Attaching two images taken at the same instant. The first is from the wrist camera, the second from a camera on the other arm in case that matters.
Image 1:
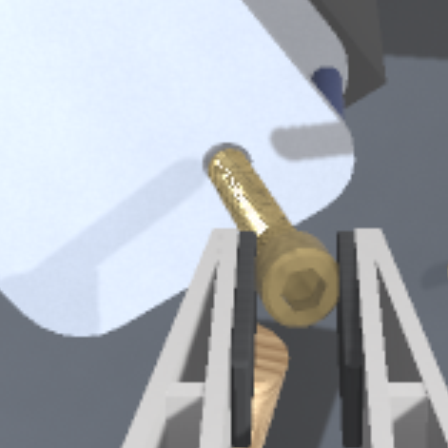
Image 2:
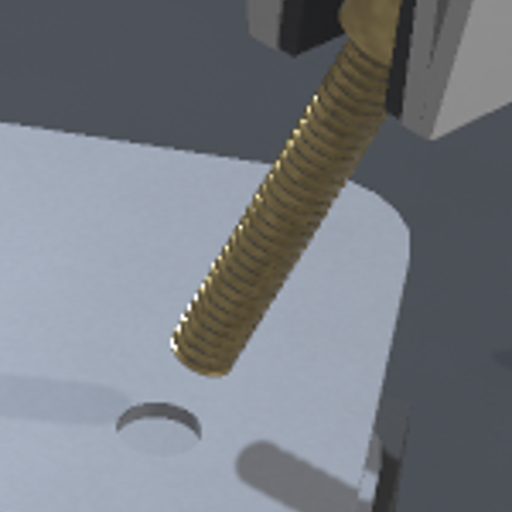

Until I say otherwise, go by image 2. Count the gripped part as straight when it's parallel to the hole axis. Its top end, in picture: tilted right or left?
right
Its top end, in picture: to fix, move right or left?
left
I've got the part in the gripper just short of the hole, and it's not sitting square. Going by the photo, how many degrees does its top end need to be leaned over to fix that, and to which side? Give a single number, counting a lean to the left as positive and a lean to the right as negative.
20.7°
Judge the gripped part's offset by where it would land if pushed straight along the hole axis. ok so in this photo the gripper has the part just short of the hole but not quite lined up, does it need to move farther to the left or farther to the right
farther to the left
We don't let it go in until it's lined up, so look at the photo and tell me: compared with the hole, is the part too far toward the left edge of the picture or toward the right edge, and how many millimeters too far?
Toward the right edge, 3 mm
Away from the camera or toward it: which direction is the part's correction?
Toward the camera.
